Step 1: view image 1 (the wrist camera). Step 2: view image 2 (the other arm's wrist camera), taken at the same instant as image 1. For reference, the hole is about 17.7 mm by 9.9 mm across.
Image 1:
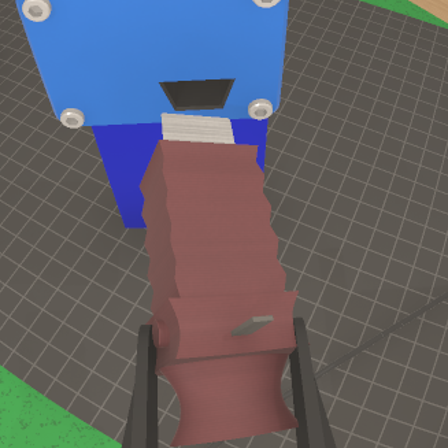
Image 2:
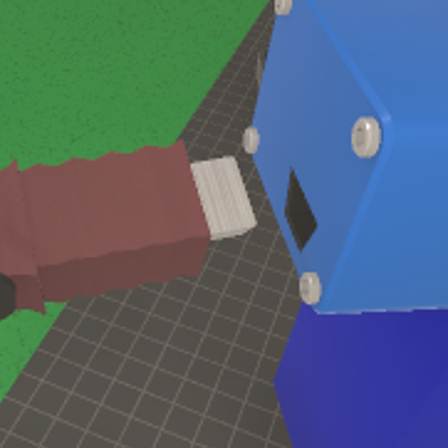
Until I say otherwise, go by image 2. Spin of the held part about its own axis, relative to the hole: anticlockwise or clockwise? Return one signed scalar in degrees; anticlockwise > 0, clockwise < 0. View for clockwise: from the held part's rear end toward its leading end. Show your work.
Across its leading end, its midline runs from [231, 169] to [252, 233]
Matched to the hole, that would run from [230, 177] to [254, 225]
So it's rolled about 20° clockwise
=> -20

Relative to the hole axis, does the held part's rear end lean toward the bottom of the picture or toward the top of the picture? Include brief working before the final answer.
Leading end at [241, 200]
50 mm back along its center line: [10, 243]
If it were straight, that would be at [6, 206]
The difference has a component of 36.4 px toward the bottom of the picture
At about 4.86 px/mm, that's 36.4 / 4.86 = 7.5 mm
Its rear end leans asin(7.5 / 50) = 9° that way, so its leading end points toward the top of the picture
=> Down
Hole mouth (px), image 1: [197, 95]
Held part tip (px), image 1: [190, 126]
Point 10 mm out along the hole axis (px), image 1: [198, 124]
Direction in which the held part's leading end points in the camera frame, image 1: [-0.14, -0.81, 0.57]
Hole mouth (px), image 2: [297, 214]
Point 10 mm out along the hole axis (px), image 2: [253, 215]
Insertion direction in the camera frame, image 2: [0.99, -0.03, 0.13]
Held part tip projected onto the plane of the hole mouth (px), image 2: [298, 199]
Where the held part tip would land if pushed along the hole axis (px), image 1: [189, 89]
